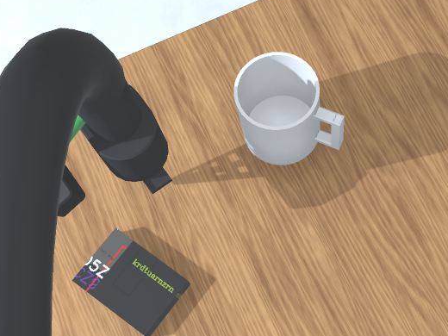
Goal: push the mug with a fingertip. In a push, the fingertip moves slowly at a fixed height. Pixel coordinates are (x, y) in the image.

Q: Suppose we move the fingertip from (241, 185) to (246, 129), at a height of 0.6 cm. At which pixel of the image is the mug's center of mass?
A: (285, 115)

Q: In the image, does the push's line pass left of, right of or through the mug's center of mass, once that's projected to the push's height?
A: Left of it

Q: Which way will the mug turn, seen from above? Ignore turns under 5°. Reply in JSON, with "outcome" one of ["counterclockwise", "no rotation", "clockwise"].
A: {"outcome": "clockwise"}
